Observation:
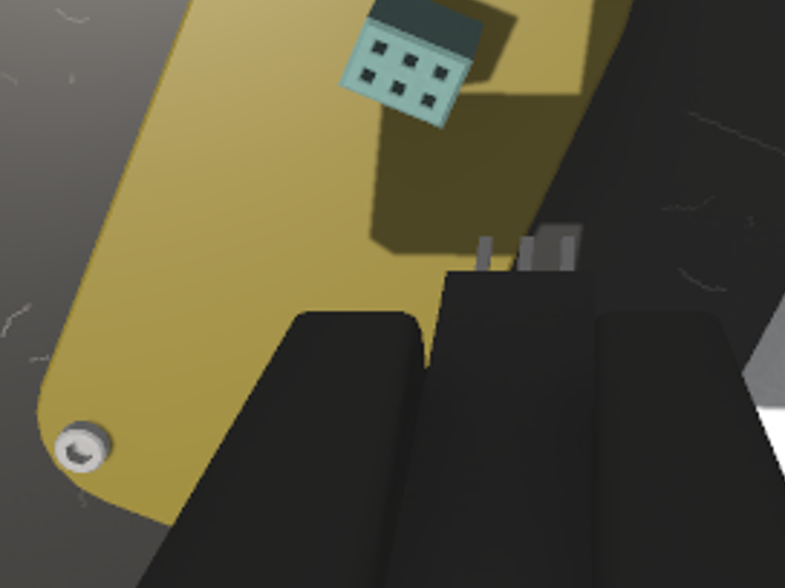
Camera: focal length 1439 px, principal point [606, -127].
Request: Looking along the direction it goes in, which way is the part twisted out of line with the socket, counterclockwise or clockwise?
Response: It's twisted 24° counterclockwise out of line.
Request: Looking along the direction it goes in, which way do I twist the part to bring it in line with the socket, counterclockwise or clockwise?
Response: Twist it 24° clockwise.
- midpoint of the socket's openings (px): [404, 75]
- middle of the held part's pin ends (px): [527, 259]
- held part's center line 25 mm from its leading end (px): [499, 554]
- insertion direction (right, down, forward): [0.03, -0.27, 0.96]
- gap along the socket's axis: 22.7 mm
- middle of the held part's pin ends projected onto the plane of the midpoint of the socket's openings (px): [551, 105]
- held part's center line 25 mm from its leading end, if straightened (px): [483, 548]
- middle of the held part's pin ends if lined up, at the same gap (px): [344, 222]
